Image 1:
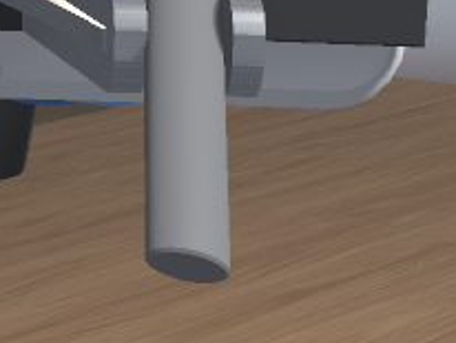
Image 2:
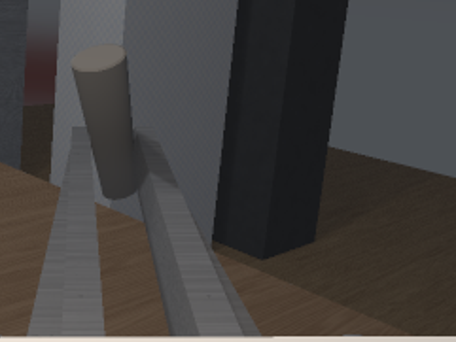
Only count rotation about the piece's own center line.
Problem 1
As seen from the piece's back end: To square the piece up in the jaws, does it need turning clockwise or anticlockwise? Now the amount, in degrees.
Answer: Clockwise, 12 deg
